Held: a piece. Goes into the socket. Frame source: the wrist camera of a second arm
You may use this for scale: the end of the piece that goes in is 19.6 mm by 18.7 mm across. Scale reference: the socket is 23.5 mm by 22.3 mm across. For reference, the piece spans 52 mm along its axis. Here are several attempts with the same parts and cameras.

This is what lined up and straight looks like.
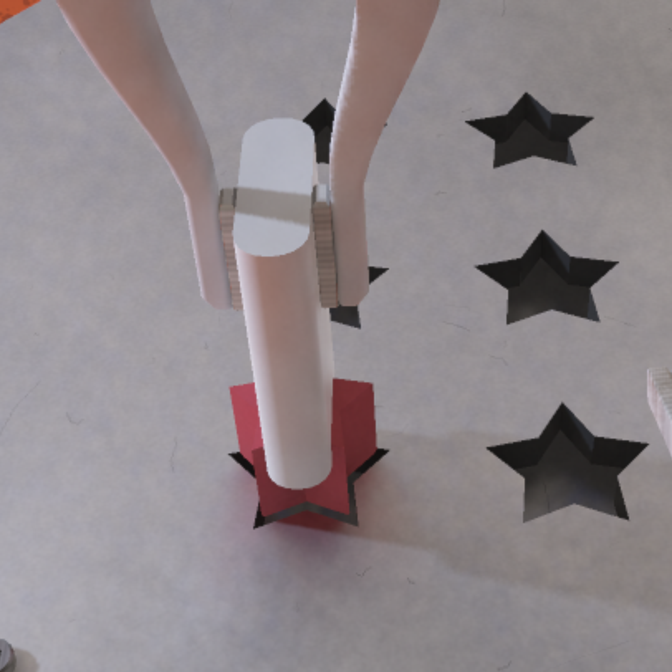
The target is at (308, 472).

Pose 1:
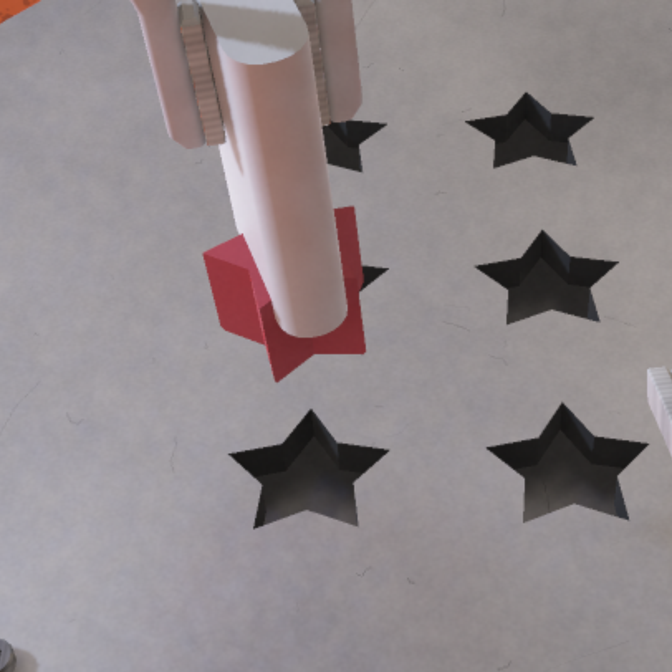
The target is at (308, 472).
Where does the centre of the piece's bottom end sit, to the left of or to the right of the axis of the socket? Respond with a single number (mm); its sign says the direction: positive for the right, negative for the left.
1.3
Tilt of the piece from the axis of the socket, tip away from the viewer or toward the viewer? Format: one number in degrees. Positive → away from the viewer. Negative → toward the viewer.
4

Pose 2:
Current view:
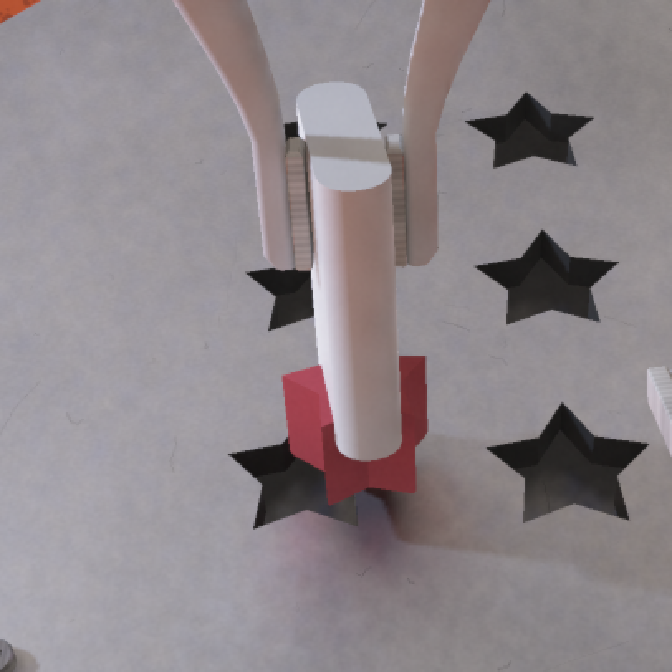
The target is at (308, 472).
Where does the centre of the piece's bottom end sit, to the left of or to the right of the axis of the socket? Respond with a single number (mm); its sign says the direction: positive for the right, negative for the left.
7.8
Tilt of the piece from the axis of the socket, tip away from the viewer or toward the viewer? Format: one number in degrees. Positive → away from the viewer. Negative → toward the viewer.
-7

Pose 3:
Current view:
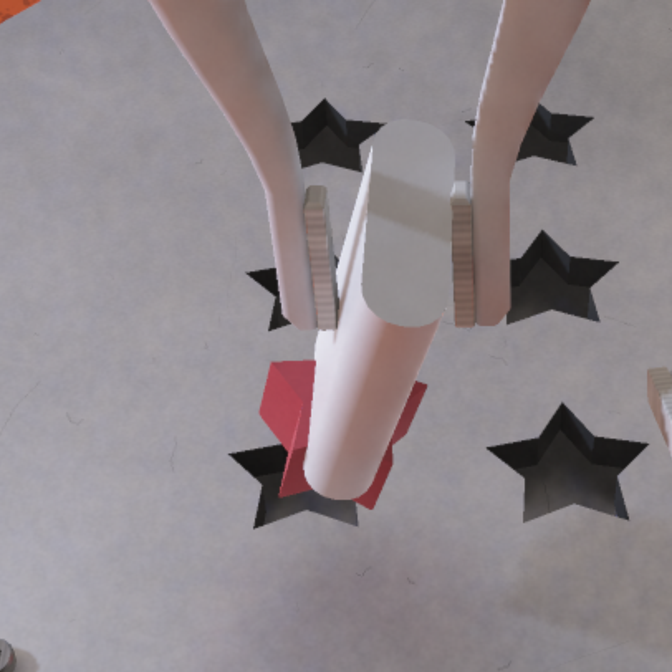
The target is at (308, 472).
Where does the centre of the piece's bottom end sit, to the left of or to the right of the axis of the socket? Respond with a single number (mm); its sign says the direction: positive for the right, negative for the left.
3.3
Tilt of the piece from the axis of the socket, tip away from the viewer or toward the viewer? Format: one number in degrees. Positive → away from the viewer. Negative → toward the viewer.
16

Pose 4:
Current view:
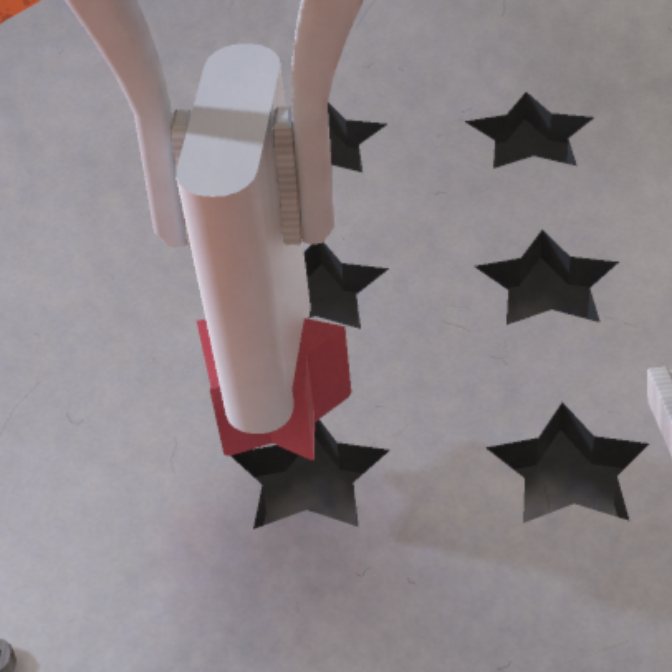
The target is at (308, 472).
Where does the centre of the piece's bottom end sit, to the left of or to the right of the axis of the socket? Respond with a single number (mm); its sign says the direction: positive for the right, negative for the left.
-3.1
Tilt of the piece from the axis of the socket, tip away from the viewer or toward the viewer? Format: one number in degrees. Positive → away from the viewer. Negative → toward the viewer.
4

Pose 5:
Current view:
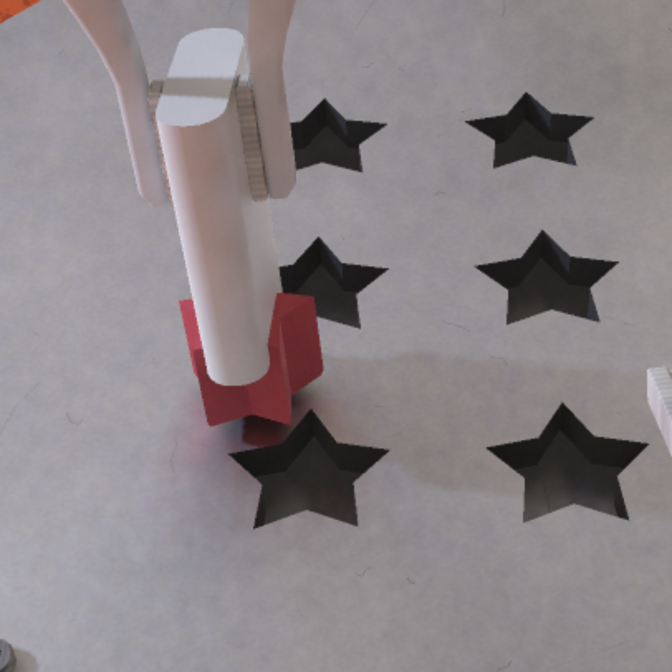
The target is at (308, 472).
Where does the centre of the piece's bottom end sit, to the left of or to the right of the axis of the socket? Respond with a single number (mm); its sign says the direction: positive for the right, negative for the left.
-5.8
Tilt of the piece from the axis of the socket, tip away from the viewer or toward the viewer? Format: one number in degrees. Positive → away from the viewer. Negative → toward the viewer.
-7

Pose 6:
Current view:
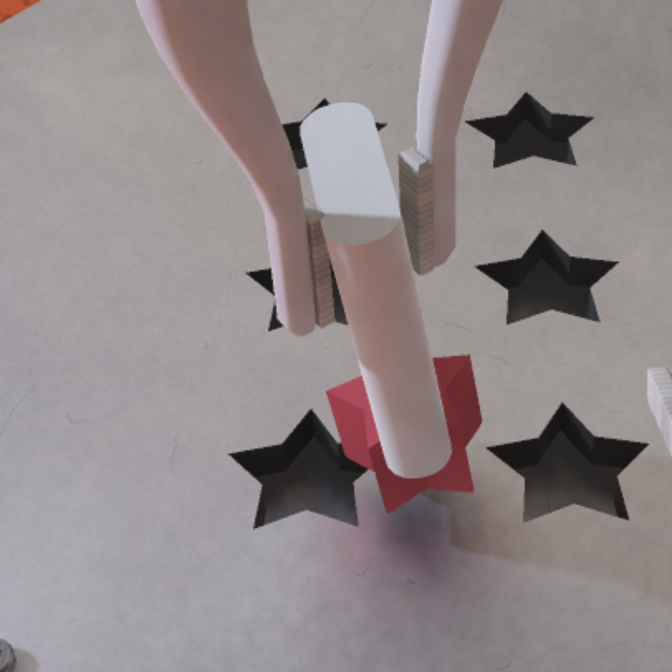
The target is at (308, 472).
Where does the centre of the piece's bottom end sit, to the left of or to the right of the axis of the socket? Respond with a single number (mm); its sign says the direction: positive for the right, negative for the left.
15.6
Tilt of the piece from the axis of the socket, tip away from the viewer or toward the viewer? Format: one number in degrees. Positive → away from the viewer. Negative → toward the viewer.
1

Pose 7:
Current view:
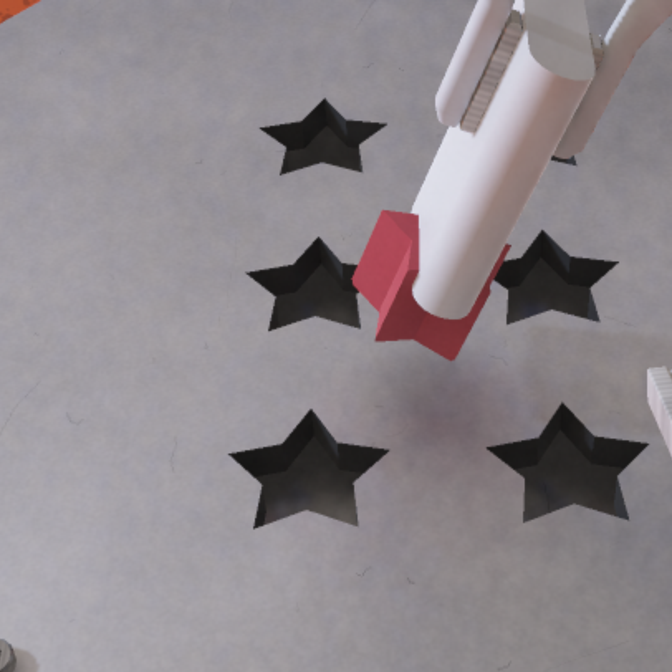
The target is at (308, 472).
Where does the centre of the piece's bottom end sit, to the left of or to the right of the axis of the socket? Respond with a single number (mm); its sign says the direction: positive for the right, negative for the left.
16.6
